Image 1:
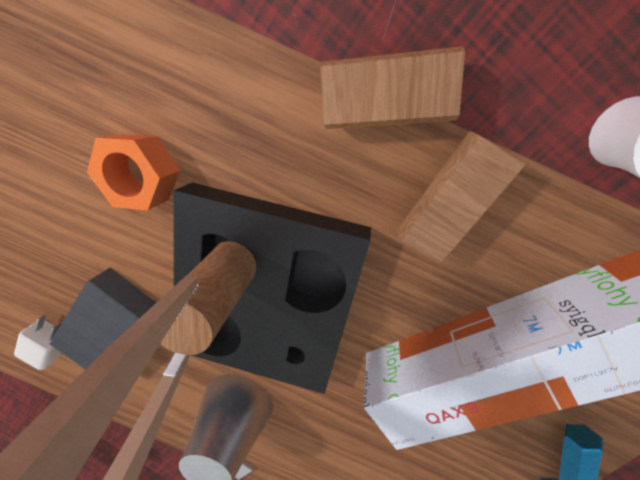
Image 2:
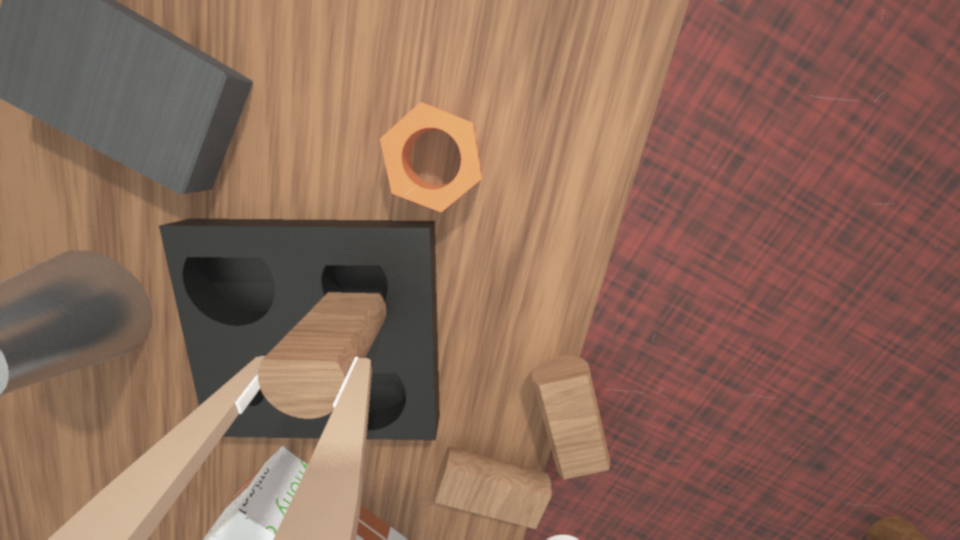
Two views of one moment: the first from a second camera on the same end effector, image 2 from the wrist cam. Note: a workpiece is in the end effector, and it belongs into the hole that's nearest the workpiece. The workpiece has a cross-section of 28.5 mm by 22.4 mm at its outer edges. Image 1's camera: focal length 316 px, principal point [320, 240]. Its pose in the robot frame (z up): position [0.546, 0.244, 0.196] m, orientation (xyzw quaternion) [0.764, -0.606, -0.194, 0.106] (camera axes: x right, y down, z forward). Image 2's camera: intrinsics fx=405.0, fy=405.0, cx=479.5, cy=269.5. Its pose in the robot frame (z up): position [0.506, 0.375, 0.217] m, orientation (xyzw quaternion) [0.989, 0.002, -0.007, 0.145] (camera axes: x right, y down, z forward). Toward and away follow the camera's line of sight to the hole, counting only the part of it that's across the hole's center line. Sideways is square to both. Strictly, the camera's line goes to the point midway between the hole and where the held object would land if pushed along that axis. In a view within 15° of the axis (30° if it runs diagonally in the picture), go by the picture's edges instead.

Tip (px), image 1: [232, 263]
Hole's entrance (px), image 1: [215, 257]
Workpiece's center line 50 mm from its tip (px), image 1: [188, 317]
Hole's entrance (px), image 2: [354, 285]
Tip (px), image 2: [355, 309]
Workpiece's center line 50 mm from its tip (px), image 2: [311, 369]
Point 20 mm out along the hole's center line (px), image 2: [338, 300]
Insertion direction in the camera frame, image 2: [0.02, -0.29, 0.96]
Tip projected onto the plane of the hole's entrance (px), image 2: [356, 308]
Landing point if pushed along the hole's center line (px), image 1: [233, 262]

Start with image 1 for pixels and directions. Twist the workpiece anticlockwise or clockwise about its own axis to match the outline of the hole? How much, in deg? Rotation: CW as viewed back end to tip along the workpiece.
Anticlockwise, 1°

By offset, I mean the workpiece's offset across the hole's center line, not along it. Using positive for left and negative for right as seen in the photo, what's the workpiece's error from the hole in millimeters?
-9.5 mm

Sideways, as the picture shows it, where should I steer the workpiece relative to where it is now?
Further left

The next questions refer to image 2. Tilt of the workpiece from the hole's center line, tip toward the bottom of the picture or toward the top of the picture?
Up

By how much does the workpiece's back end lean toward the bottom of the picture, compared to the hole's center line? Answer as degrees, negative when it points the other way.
2
